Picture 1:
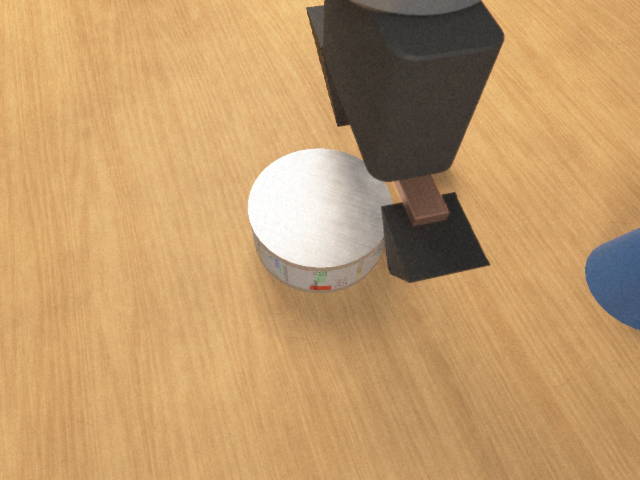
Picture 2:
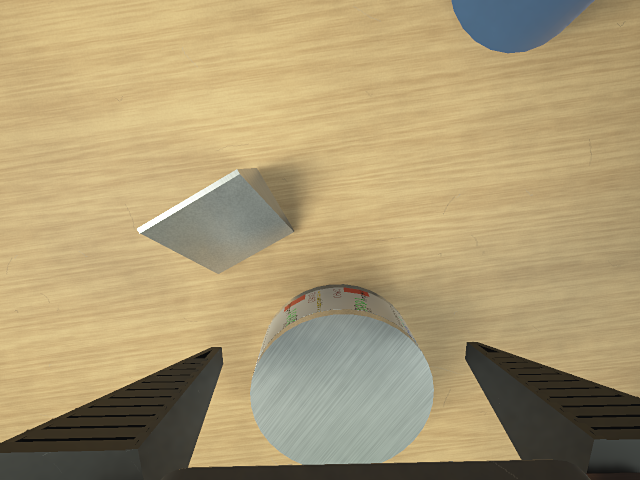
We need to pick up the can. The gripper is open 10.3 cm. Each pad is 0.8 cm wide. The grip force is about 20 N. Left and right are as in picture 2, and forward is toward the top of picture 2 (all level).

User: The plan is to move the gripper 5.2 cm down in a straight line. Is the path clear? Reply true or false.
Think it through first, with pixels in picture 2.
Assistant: Path of the gripper's tip: [344, 352] to [336, 301]
Height above the table: 4.1 cm to -1.0 cm
After 4.1 cm, a finger hits the table at [431, 300].
Answer: false
